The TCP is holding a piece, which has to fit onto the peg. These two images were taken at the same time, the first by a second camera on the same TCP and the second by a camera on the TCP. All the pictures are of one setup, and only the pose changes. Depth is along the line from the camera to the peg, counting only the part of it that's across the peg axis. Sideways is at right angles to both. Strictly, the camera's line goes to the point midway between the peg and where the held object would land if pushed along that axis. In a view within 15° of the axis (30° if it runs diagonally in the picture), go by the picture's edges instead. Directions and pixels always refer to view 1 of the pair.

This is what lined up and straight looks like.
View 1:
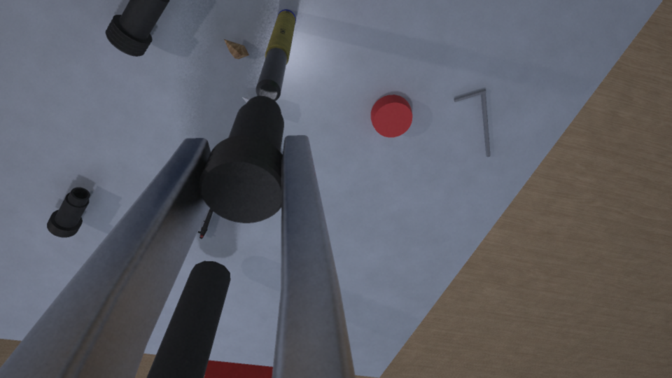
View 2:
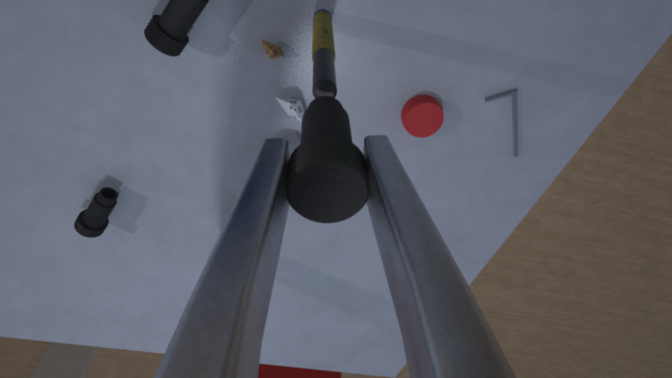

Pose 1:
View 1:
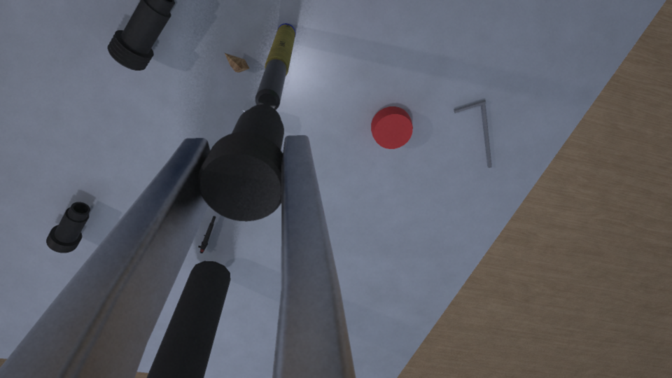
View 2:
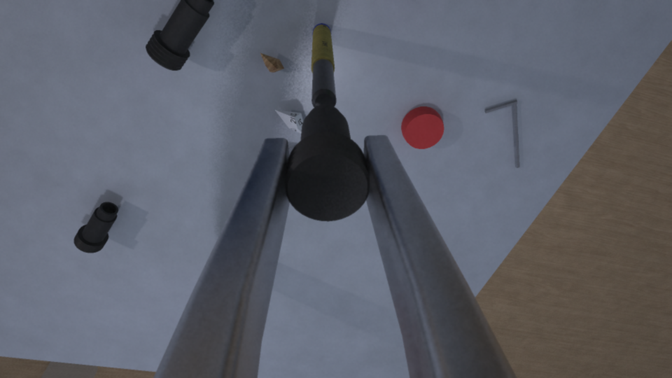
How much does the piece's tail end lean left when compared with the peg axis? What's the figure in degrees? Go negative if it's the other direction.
+1
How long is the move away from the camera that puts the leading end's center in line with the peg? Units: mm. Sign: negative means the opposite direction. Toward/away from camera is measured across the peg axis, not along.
-1.6
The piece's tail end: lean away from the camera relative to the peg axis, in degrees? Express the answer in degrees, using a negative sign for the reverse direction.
-4
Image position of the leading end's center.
(263, 121)
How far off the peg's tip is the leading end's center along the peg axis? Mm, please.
21.7 mm

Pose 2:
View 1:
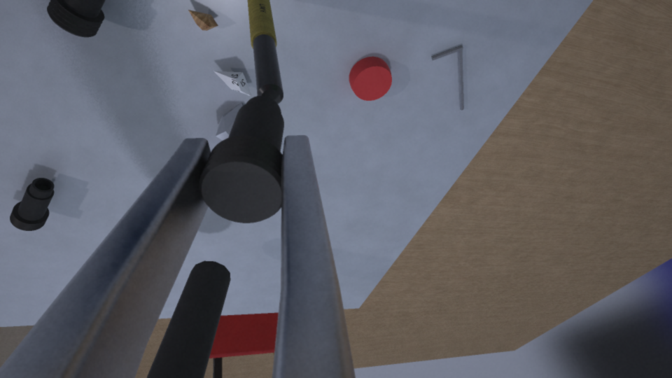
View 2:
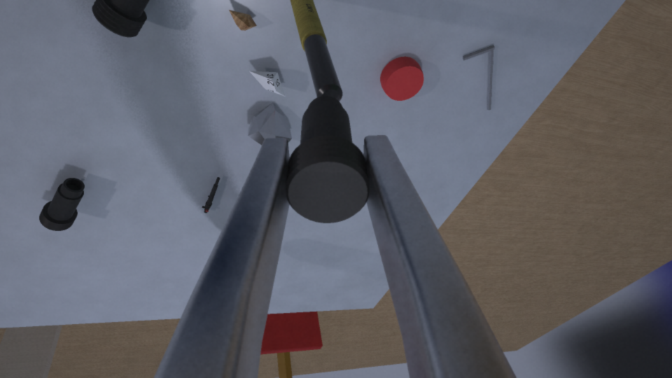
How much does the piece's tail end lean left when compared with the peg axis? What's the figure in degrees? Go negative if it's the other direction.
+9
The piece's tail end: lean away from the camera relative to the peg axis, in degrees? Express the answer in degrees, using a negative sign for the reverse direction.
-11
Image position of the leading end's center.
(262, 112)
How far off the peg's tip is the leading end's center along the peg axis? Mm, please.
12.6 mm
